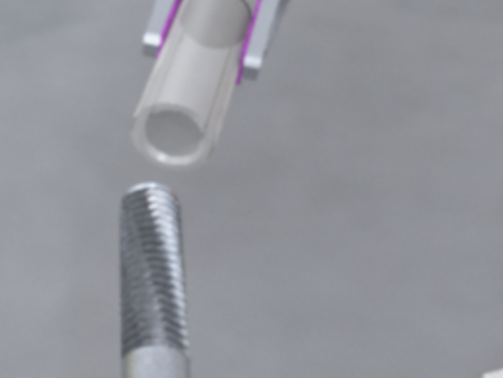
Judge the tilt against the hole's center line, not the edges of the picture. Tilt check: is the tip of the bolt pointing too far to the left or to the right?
left
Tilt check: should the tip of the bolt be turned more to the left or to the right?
right
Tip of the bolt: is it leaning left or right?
Left.
